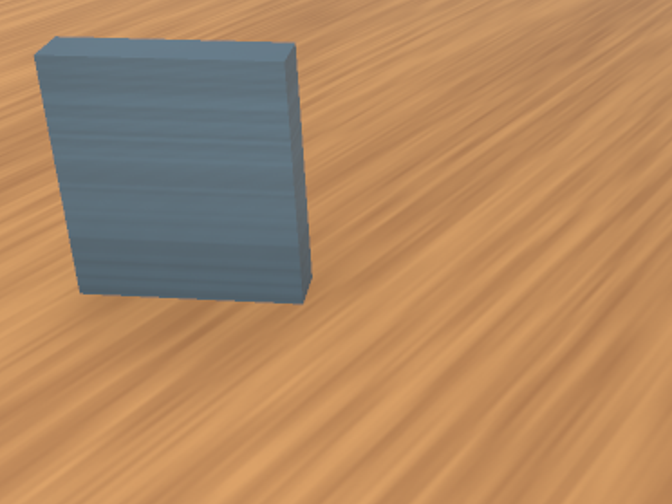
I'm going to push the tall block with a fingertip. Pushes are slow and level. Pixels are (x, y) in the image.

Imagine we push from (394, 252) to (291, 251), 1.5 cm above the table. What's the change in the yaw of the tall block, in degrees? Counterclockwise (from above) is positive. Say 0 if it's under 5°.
0
